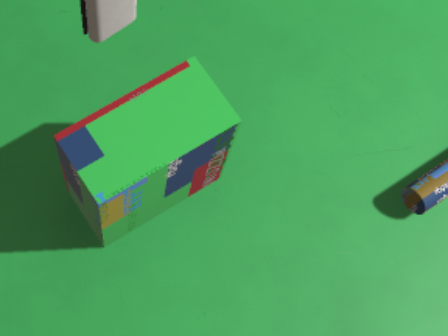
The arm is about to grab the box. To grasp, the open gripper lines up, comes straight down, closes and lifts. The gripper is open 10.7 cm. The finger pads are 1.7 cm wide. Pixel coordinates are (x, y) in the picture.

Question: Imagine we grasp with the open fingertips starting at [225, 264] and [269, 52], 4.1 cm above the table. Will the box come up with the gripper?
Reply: No.
